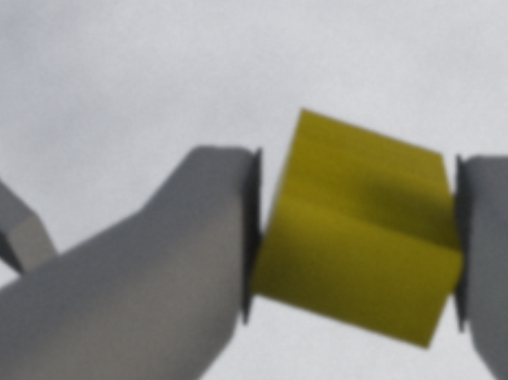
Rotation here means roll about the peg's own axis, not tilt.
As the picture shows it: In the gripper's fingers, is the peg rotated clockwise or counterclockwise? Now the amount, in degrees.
16.9° clockwise
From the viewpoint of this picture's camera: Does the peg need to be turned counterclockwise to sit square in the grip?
yes
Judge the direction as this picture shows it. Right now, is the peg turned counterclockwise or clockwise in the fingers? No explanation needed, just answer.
clockwise
